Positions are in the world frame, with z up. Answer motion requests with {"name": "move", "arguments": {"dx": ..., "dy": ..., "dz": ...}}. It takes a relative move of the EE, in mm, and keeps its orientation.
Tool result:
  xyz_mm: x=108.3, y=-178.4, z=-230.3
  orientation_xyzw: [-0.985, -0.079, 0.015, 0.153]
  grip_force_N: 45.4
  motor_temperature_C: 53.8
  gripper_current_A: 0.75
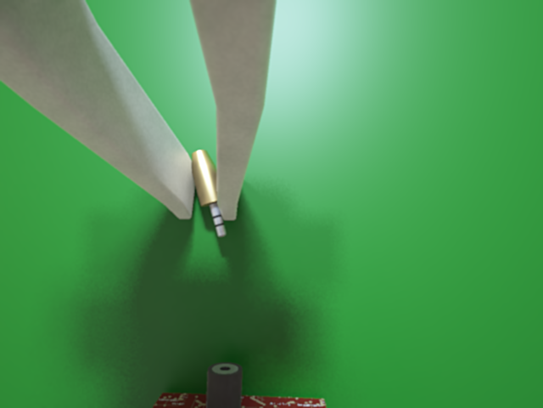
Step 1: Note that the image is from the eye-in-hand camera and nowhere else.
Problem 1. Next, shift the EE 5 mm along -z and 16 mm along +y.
{"name": "move", "arguments": {"dx": 0.0, "dy": 16.0, "dz": -5.0}}
